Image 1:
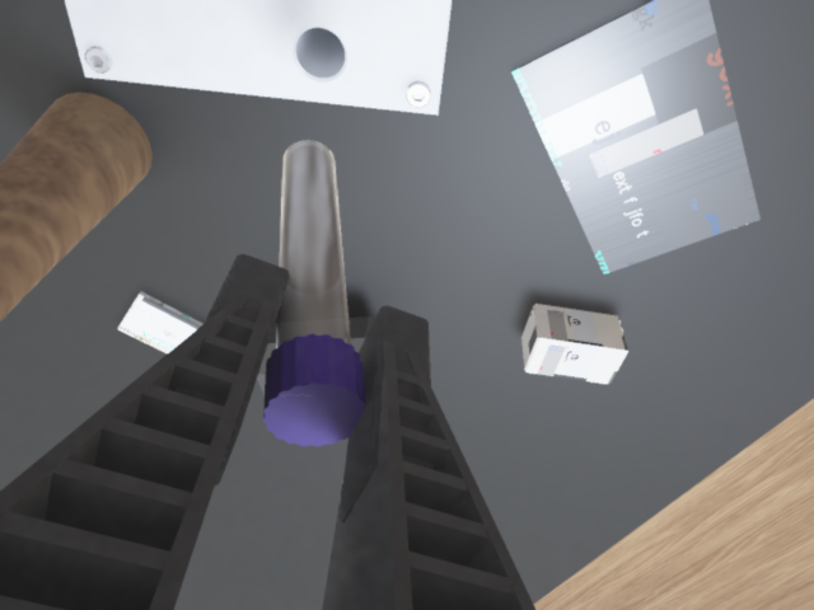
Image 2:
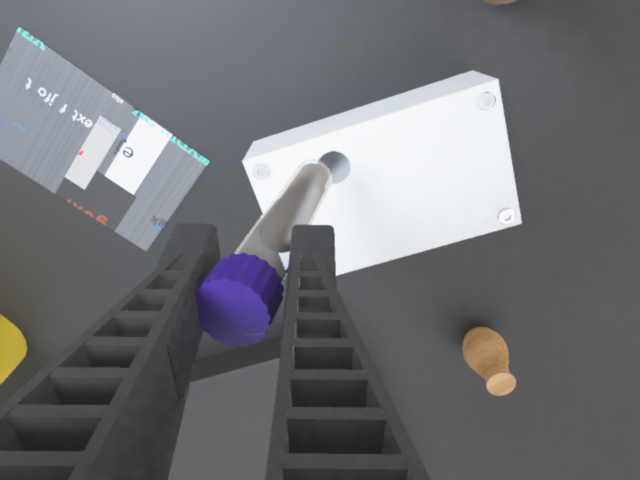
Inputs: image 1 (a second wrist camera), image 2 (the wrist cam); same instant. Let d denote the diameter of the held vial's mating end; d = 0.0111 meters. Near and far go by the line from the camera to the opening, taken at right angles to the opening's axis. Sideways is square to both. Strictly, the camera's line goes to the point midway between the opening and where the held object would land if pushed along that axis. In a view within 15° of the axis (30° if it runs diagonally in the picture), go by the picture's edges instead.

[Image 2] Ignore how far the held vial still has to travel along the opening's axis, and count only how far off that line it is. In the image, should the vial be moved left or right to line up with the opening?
Right
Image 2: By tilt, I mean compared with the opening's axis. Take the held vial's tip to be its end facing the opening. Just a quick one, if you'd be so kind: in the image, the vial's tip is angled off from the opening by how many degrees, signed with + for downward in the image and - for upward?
-3.0°
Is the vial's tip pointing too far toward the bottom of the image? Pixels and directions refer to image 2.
No
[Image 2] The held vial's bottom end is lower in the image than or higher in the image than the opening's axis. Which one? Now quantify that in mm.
8 mm higher
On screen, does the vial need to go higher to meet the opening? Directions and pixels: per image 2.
No
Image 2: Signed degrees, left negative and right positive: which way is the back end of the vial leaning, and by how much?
-11.0°
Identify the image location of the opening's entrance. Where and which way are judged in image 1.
(320, 54)
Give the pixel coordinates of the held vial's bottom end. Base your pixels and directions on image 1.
(308, 161)
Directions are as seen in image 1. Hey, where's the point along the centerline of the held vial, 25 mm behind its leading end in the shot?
(310, 230)
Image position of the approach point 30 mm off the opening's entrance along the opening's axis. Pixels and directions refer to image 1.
(295, 105)
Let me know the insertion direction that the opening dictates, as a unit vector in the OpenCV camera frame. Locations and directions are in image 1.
[0.07, -0.66, 0.75]
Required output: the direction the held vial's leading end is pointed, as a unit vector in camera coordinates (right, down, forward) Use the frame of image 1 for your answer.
[-0.13, -0.68, 0.72]
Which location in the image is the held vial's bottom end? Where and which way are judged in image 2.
(314, 176)
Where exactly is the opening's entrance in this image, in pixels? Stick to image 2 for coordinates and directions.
(333, 168)
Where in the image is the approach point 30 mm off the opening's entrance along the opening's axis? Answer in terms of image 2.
(335, 195)
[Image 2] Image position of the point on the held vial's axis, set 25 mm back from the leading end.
(292, 211)
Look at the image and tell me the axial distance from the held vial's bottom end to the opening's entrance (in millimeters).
36
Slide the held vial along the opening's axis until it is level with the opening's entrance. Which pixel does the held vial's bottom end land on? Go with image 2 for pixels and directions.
(315, 147)
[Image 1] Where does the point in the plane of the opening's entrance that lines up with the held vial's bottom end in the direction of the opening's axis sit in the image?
(335, 93)
